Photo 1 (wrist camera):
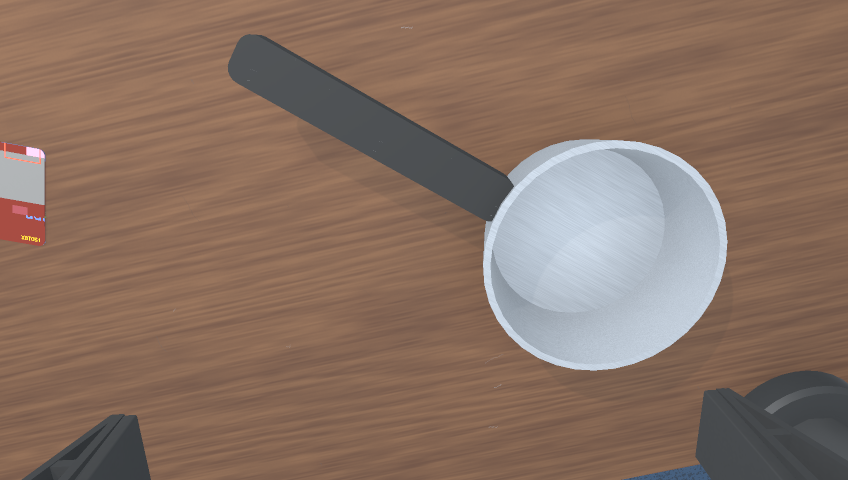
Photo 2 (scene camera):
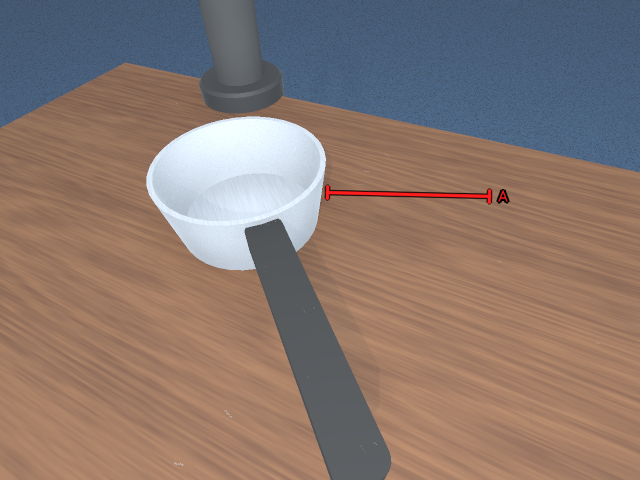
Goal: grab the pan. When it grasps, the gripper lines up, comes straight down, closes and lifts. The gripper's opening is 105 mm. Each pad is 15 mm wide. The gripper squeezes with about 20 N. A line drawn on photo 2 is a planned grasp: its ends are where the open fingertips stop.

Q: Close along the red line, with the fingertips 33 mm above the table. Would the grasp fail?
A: Yes.

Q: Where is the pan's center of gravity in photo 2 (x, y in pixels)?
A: (250, 207)
